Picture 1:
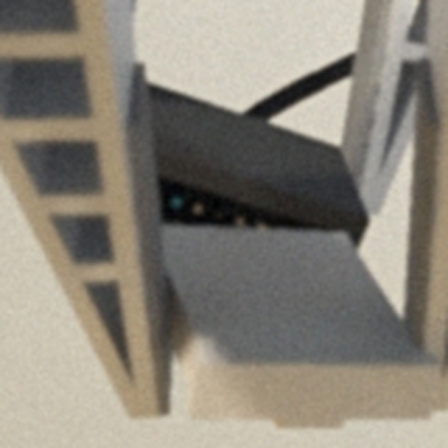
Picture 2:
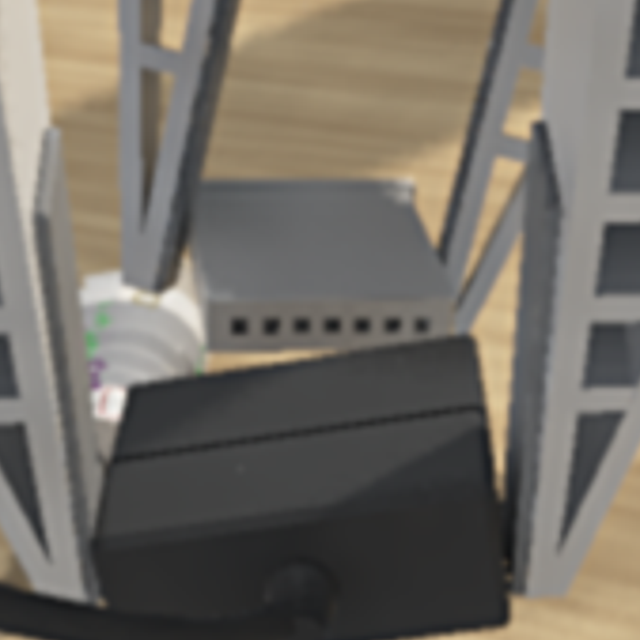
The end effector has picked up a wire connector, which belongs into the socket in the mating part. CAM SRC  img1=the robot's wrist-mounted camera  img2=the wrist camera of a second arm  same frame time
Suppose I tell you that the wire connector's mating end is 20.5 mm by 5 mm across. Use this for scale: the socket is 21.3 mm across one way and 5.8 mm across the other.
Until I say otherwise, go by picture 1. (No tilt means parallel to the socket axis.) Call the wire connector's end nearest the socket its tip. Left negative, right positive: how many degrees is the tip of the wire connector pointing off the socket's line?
-7°
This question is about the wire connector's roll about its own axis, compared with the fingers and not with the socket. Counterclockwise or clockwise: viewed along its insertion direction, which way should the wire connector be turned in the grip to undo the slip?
It should be turned counterclockwise in the grip.
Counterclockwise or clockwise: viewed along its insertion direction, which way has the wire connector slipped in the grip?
It has slipped clockwise in the grip.
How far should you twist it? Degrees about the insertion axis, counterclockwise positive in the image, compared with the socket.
-13
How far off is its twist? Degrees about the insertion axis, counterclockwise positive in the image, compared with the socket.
+13
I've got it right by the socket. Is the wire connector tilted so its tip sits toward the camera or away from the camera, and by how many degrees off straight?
Tip toward the camera, 5°
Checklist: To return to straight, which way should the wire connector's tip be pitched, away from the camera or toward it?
The tip should be pitched 5° away from the camera.
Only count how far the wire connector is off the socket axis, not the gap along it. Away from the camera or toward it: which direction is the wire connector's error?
Toward the camera.
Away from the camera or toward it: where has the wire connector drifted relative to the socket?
Toward it
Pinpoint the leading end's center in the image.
(244, 249)
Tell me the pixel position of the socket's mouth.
(241, 227)
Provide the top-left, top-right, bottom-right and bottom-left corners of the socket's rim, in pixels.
(158, 174), (340, 232), (320, 277), (141, 222)
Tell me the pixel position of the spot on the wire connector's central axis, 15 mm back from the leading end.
(281, 319)
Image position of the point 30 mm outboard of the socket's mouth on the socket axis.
(270, 352)
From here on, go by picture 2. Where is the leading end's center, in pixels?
(331, 325)
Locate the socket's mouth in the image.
(312, 423)
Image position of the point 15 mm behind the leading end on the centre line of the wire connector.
(311, 258)
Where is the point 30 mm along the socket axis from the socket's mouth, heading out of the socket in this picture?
(321, 268)
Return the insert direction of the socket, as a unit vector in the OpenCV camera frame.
[-0.01, 0.53, -0.85]
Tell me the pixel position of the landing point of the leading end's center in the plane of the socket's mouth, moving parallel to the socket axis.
(328, 394)
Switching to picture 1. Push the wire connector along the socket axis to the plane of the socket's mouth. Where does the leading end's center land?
(234, 204)
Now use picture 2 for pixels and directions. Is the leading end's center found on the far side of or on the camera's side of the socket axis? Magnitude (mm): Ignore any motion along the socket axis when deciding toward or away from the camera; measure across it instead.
2.6 mm to the camera's side
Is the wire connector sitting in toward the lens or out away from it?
in
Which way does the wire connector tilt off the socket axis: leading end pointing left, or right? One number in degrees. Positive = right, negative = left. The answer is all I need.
8
